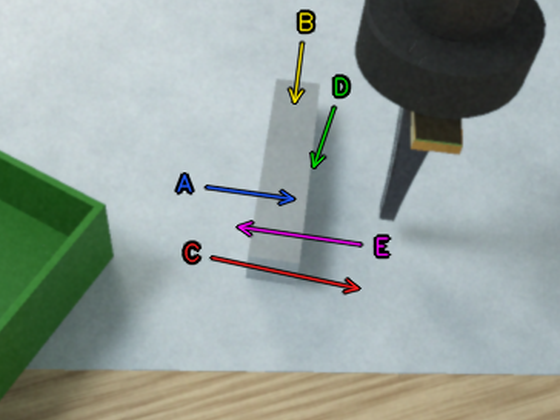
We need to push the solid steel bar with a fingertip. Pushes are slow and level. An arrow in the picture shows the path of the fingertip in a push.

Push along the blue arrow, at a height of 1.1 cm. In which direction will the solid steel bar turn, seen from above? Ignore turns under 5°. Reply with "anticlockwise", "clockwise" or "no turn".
anticlockwise

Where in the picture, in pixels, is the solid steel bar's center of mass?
[285, 175]

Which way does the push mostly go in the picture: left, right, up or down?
right

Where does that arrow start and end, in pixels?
From [206, 187] to [292, 199]
